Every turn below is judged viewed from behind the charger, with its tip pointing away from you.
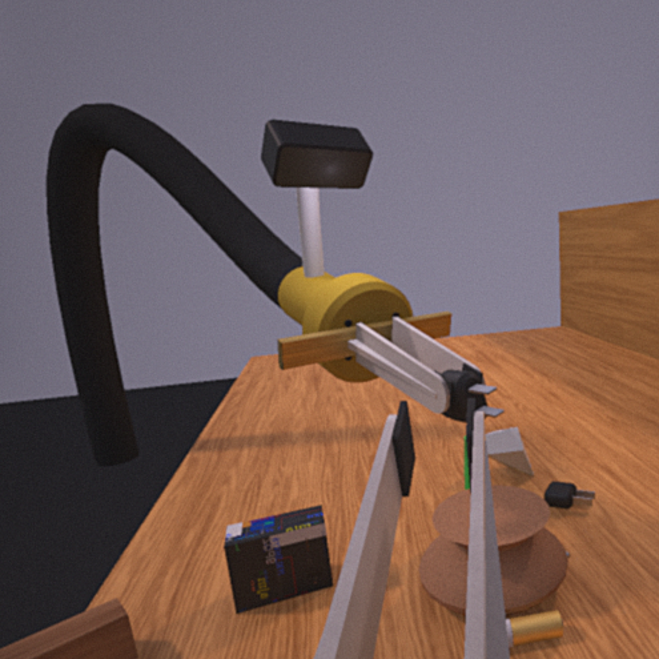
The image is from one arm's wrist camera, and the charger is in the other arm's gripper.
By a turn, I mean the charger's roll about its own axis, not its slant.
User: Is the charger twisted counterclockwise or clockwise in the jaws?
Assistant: clockwise
